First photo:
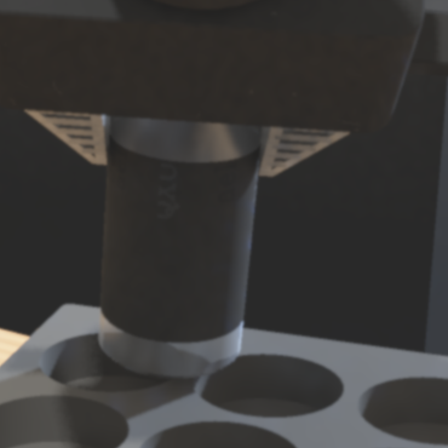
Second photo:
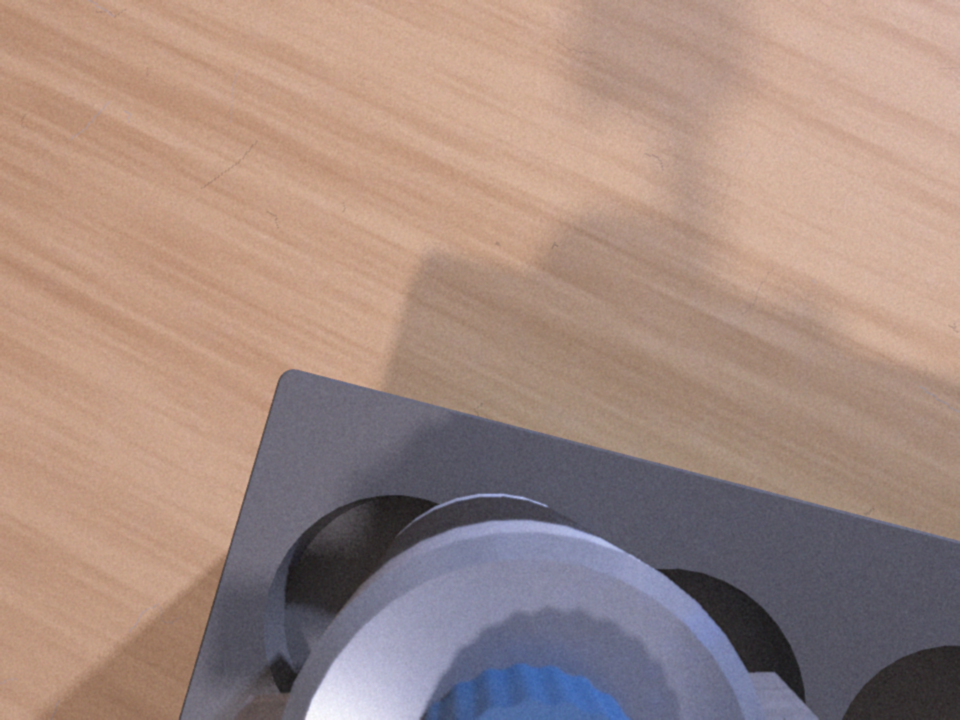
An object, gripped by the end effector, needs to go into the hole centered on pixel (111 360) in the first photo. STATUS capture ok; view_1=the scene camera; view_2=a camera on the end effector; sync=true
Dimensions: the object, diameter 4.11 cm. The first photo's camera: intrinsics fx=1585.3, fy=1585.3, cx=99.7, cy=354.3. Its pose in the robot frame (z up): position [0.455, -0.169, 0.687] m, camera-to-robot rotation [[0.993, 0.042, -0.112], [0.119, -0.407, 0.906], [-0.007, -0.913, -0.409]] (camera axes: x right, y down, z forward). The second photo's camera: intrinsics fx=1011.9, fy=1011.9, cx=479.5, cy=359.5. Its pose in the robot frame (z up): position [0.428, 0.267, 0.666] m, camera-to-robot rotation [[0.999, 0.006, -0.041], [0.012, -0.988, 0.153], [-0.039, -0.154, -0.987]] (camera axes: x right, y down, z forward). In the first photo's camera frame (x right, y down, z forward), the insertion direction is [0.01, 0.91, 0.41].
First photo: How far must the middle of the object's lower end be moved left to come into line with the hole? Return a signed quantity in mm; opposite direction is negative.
16.6

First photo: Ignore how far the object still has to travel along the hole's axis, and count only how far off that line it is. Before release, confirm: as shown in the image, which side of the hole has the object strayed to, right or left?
Right

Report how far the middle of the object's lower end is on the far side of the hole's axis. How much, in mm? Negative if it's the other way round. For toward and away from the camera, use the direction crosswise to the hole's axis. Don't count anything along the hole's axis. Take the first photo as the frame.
-0.5

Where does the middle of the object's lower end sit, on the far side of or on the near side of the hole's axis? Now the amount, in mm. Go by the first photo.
0.5 mm to the near side

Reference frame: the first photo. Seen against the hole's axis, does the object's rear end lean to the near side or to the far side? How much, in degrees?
4 deg to the near side

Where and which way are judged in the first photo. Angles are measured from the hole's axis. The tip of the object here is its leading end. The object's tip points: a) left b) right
a

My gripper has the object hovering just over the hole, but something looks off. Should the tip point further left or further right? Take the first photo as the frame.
Further right.
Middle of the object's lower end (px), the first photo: [168, 347]
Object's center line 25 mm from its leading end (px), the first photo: [174, 269]
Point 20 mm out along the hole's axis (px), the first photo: [111, 297]
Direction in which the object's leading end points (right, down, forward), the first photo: [-0.05, 0.88, 0.47]
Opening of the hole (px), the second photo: [391, 624]
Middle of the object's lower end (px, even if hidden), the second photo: [491, 622]
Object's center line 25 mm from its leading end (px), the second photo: [497, 653]
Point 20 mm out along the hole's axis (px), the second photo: [374, 639]
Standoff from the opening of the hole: 4.5 mm
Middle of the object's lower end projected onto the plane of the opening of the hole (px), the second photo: [492, 619]
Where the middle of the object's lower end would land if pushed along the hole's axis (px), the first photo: [168, 361]

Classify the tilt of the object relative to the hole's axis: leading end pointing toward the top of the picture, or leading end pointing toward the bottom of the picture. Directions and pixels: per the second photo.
Up

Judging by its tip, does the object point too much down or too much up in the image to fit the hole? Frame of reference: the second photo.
up

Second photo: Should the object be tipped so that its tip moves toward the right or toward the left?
Its tip should move toward the right.

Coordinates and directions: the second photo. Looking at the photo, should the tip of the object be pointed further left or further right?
It should be pointed further right.
